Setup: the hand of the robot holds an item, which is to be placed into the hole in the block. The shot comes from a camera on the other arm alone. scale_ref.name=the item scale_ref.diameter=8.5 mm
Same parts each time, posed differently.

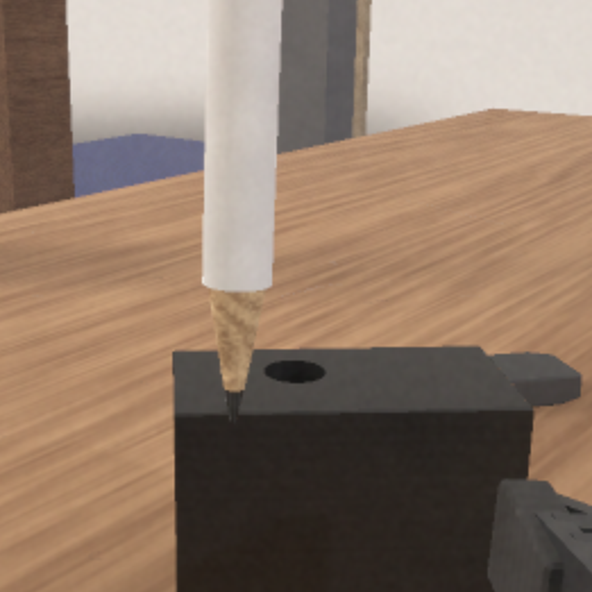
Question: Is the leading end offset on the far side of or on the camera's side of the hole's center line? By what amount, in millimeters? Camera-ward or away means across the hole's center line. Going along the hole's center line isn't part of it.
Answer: 24.0 mm to the camera's side
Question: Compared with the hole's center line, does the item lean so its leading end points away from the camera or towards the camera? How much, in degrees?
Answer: 3° towards
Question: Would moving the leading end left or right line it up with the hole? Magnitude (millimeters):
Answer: 8.3 mm right
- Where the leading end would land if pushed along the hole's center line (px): (233, 439)
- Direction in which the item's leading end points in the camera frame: [-0.01, 0.97, 0.25]

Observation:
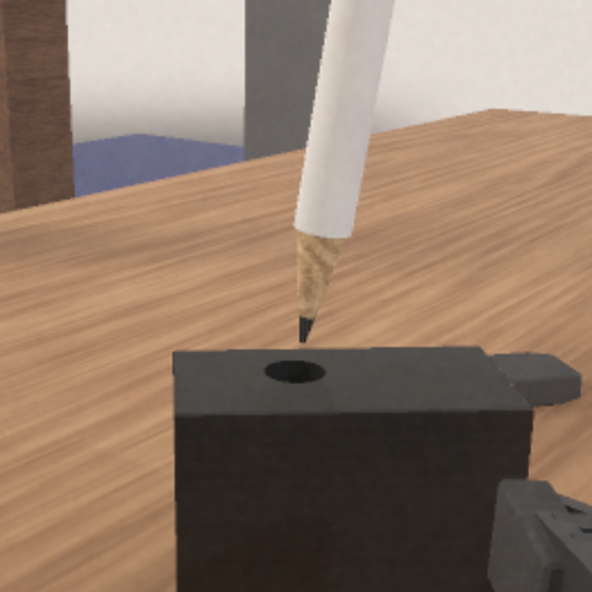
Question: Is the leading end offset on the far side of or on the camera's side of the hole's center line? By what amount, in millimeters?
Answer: 4.7 mm to the far side
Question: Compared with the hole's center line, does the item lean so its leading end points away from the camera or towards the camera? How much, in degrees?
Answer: 1° away
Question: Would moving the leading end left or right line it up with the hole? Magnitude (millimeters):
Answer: 1.1 mm left
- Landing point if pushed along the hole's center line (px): (302, 360)
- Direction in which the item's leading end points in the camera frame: [-0.12, 0.94, 0.32]
